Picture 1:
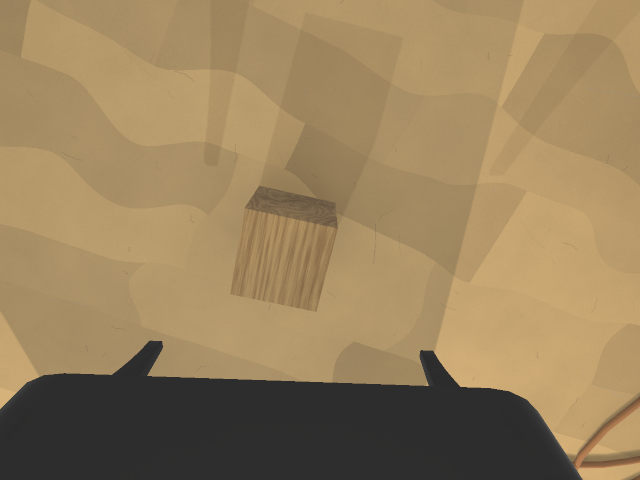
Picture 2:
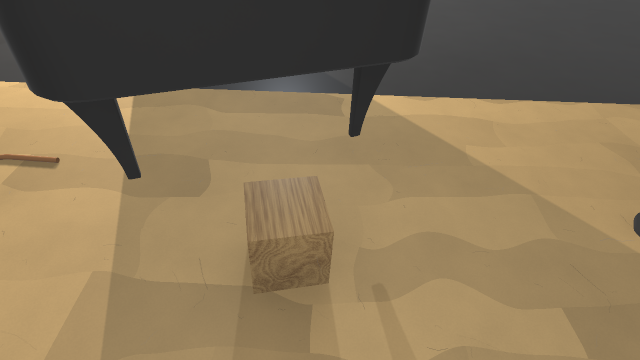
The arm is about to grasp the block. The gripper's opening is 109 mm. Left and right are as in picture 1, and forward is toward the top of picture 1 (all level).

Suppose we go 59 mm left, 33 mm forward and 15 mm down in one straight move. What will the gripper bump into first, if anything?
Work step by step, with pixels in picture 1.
Path of the gripper's tip: (291, 349) to (155, 263)
Height above the table: 41 mm to 26 mm
After 50 mm, a finger hits the block at (320, 295).
Answer: The block
